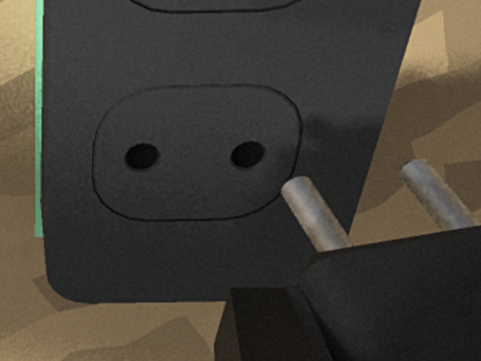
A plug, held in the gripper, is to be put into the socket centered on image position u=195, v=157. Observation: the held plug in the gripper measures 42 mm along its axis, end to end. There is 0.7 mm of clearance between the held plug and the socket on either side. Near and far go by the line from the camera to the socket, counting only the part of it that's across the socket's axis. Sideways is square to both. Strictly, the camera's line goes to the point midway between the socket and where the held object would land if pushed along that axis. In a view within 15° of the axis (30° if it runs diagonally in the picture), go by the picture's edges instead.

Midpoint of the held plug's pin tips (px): [353, 175]
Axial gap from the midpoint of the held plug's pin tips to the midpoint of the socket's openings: 22.0 mm
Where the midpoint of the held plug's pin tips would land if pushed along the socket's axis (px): [301, 99]
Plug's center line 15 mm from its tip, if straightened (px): [400, 243]

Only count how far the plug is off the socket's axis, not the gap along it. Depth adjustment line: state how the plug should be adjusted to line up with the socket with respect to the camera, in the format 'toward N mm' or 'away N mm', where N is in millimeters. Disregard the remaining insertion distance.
away 1.3 mm

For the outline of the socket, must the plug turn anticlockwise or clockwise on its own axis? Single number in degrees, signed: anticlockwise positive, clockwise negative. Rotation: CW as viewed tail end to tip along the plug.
1

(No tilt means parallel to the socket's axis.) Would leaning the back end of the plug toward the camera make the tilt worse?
No

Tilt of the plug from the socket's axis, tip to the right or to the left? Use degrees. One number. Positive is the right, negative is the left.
-3
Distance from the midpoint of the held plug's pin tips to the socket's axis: 20.3 mm
